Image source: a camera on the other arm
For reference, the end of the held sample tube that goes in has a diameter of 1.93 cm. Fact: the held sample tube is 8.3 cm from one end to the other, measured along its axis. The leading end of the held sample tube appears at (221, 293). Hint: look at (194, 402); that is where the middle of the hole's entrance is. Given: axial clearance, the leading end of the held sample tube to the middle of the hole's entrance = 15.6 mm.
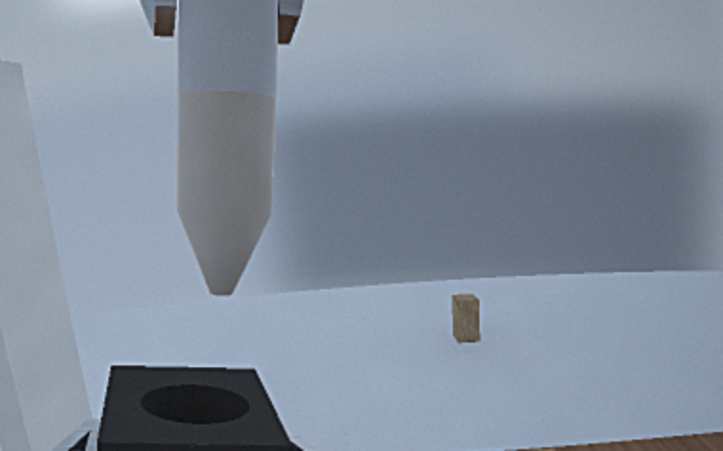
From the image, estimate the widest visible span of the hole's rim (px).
109 px
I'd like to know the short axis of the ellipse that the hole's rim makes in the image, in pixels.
39 px
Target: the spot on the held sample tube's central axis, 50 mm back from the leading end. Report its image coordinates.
(227, 52)
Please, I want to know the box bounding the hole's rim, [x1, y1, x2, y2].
[140, 384, 249, 424]
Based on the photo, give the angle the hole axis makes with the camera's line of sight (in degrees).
69 degrees
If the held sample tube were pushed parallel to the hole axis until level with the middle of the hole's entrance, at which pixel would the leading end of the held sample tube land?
(217, 364)
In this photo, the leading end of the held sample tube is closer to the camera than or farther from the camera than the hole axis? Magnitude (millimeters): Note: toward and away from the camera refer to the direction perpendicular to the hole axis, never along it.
farther, 24.2 mm
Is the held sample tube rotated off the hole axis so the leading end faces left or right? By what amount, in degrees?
right, 1 degree
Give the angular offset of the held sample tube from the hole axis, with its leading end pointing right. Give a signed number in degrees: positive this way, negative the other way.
1
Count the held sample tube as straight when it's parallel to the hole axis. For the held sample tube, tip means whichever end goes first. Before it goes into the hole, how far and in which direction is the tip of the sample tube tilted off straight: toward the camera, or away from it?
3° away from the camera
